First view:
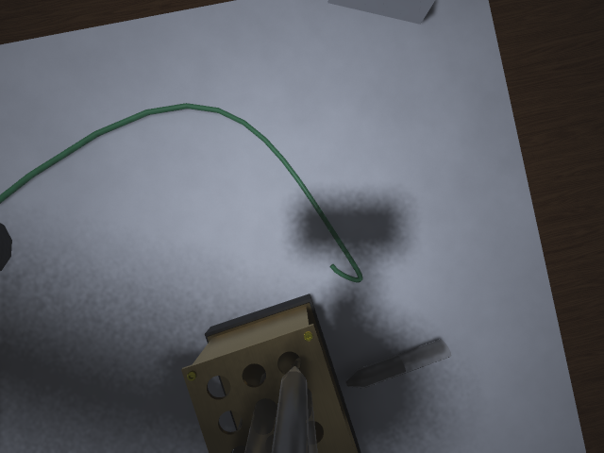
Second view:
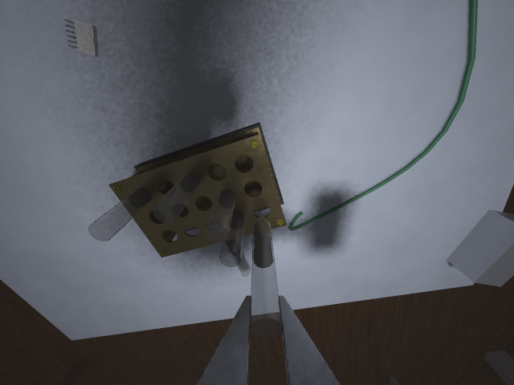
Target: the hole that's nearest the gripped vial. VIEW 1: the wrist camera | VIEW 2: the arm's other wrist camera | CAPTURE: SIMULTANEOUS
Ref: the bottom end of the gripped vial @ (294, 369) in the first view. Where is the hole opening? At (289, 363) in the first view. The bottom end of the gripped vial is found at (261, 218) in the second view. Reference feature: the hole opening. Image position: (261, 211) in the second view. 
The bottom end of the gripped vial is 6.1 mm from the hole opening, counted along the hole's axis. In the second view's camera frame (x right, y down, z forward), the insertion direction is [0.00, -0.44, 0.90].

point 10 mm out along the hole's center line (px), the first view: (289, 373)
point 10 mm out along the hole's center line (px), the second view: (261, 217)
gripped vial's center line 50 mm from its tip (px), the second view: (263, 258)
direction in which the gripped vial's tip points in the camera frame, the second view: [0.00, -0.41, 0.91]
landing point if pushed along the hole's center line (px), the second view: (261, 214)
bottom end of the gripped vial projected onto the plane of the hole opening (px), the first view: (294, 363)

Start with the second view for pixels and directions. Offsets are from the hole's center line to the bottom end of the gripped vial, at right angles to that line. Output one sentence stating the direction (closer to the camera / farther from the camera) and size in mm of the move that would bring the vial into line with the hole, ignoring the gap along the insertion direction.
Move it 3.4 mm closer to the camera.

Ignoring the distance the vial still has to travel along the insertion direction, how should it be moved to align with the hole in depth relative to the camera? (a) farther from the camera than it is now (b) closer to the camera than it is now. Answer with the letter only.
b

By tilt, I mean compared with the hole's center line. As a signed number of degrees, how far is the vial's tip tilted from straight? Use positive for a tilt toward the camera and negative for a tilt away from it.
-1.9°

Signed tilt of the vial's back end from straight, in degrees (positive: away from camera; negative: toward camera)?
-1.9°
